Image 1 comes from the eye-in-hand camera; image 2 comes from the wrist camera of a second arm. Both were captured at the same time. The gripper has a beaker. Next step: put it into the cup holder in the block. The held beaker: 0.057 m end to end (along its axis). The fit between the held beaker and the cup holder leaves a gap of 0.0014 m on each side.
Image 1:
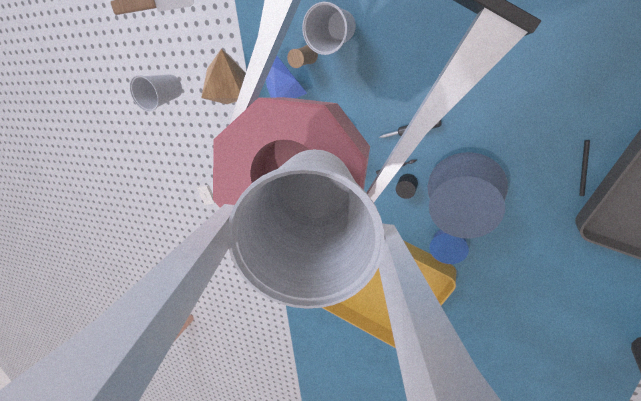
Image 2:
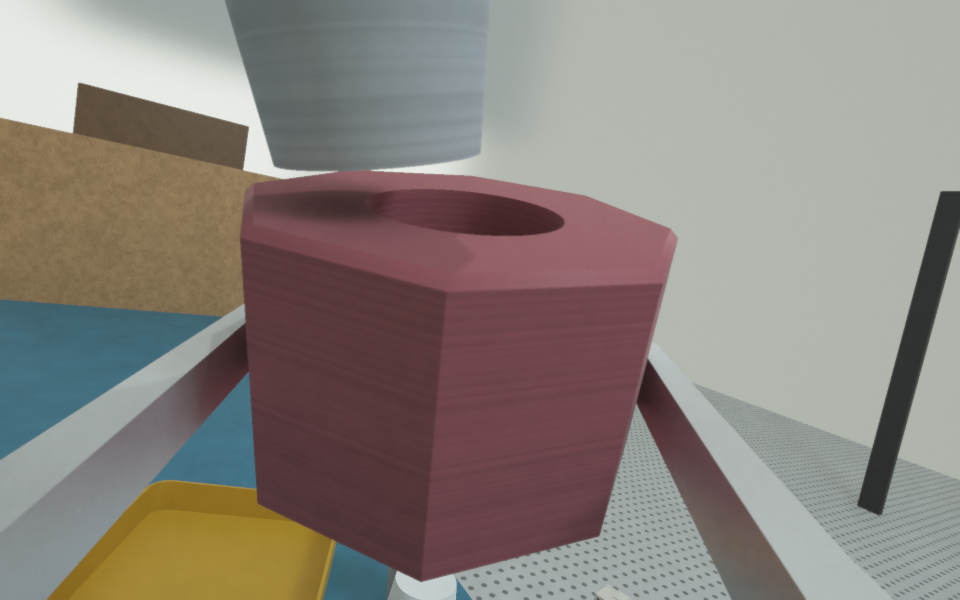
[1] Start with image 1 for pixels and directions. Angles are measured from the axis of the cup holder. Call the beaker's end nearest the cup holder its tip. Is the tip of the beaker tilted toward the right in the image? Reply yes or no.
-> no
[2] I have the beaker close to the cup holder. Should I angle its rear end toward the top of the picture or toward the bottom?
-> Top
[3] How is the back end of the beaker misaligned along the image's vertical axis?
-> Tilted down
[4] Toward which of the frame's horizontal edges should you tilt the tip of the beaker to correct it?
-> Toward the bottom edge
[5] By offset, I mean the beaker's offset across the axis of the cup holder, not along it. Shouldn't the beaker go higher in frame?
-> Yes
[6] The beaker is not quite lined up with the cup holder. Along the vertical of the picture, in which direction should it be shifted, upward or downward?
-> Upward
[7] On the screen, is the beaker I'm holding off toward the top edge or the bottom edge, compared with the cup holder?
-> bottom
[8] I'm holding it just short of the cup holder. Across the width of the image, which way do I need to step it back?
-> To the left.
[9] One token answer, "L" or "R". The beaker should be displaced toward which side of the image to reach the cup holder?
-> L
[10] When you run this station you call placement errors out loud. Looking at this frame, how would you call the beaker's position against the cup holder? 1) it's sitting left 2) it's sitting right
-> 2
